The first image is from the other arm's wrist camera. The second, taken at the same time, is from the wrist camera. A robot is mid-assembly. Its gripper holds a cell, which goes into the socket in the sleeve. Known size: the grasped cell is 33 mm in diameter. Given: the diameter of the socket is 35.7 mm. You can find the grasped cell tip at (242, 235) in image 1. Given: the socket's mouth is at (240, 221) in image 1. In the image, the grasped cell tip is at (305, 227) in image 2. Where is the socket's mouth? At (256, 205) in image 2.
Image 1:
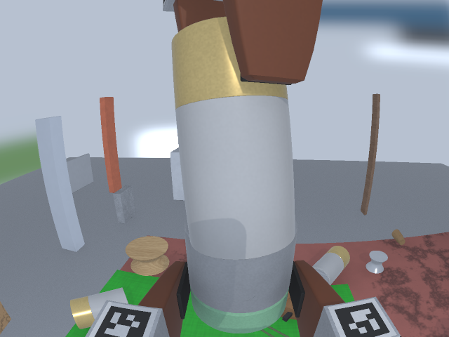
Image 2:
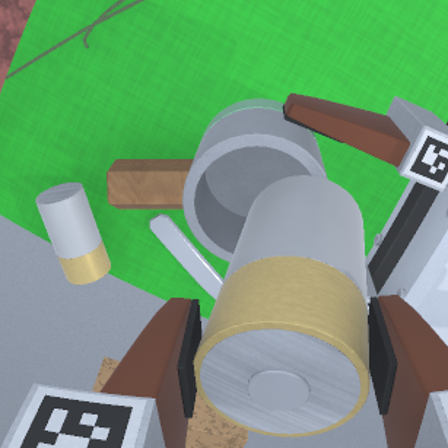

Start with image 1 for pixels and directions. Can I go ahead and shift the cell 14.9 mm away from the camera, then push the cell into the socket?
Not yet. Tilt the cell's back end 5 deg right and 6 deg towards the camera, pivoting on its tip. Then make that move, and slide it straight in.

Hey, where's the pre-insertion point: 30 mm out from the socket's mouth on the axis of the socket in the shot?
(241, 141)

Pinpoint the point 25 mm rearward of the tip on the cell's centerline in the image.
(236, 156)

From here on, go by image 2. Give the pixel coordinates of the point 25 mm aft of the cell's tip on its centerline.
(297, 278)

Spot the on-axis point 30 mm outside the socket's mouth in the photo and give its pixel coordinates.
(254, 261)

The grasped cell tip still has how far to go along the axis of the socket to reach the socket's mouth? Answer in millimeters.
2.3 mm

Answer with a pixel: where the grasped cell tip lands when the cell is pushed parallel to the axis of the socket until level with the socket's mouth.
(304, 223)

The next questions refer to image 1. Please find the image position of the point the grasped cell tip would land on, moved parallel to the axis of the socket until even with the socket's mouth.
(242, 241)

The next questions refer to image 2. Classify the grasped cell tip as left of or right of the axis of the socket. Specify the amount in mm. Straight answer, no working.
13.4 mm right

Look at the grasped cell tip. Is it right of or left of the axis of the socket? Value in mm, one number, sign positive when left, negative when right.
-13.4

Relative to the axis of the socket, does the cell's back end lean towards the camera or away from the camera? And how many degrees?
1 deg away
